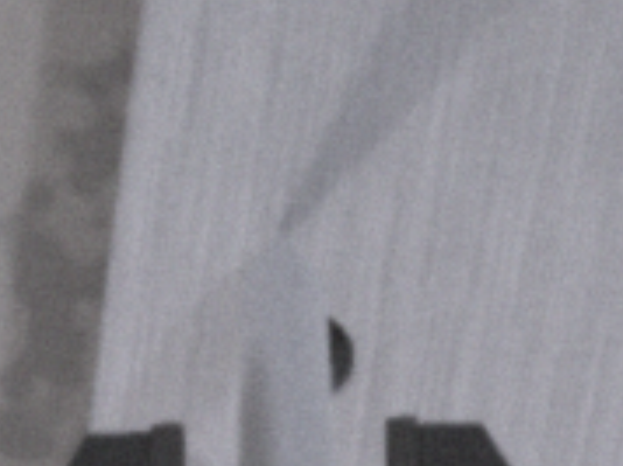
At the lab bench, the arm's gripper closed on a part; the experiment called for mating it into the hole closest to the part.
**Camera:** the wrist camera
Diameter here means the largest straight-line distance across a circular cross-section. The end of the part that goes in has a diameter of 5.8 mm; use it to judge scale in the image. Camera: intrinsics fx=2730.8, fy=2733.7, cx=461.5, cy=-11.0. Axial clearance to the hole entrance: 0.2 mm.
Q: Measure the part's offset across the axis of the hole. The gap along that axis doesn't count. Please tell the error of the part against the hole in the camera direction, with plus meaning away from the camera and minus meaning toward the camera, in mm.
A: -9.3 mm

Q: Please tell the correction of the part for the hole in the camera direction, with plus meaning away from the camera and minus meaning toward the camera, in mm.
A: +9.3 mm

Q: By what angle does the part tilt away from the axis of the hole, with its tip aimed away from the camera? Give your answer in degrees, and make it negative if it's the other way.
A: -4

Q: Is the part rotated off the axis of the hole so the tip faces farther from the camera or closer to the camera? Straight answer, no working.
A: Closer
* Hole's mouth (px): (305, 358)
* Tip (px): (281, 234)
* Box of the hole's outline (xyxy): [255, 313, 354, 402]
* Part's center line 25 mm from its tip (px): (284, 429)
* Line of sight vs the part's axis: 28°
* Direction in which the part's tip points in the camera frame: [-0.07, -0.39, 0.92]
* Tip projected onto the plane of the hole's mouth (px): (281, 233)
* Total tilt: 5°
